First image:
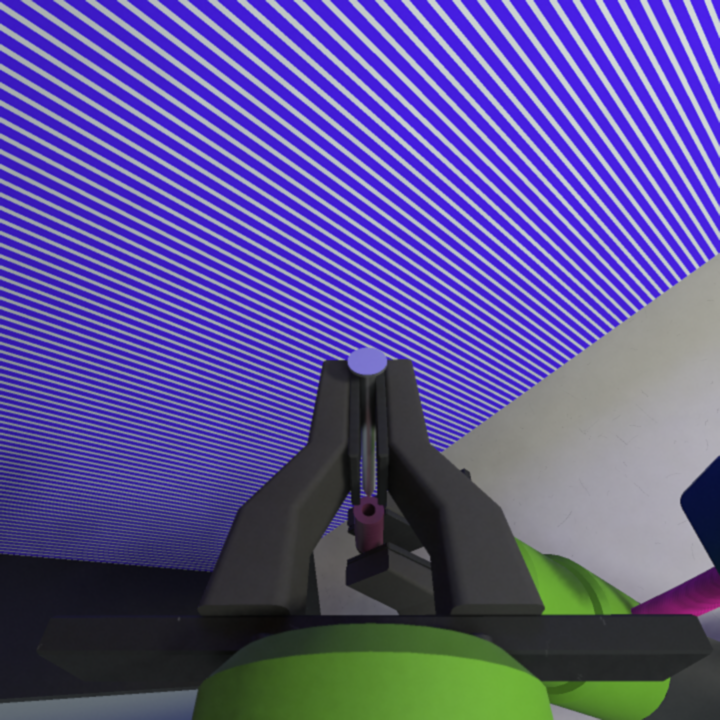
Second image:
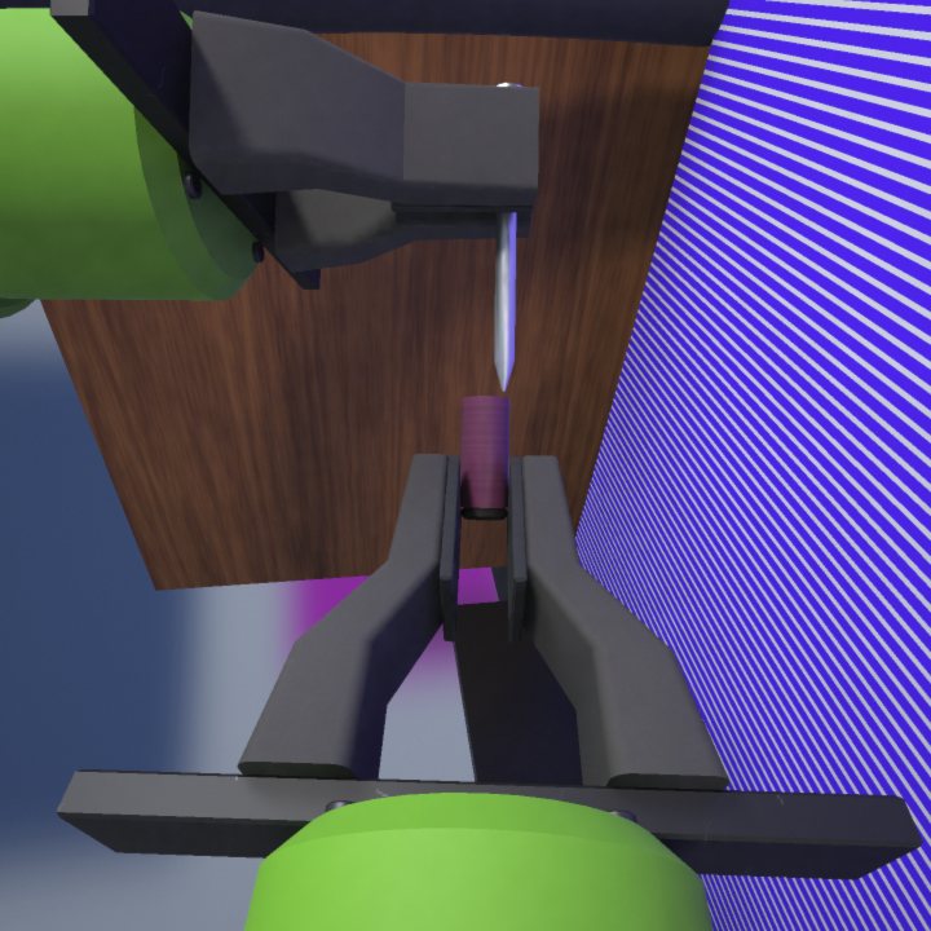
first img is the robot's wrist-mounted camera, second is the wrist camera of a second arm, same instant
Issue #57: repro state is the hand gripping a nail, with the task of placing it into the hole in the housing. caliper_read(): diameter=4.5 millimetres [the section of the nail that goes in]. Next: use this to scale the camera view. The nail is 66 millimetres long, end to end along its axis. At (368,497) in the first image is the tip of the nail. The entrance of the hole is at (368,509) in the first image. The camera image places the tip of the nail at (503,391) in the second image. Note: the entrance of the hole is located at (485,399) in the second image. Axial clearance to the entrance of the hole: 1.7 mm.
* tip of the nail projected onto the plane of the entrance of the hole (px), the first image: (368,499)
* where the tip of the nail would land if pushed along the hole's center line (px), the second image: (503,399)
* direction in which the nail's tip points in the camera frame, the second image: [-0.02, 1.00, -0.03]
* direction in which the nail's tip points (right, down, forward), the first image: [0.02, 0.73, 0.69]
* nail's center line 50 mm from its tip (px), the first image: (367,402)
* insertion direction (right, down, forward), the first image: [0.02, 0.73, 0.69]

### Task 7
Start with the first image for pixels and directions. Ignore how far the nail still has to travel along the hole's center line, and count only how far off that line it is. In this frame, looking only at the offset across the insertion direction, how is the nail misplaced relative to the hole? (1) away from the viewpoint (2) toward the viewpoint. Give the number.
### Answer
1

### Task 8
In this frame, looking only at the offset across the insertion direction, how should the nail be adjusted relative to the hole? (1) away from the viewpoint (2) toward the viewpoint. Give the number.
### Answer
2
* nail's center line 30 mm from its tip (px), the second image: (505,256)

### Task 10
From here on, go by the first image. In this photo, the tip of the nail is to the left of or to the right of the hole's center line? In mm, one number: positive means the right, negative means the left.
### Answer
0.1
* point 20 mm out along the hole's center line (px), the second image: (487,309)
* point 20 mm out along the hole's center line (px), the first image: (368,478)
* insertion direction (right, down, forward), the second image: [-0.02, 1.00, -0.03]
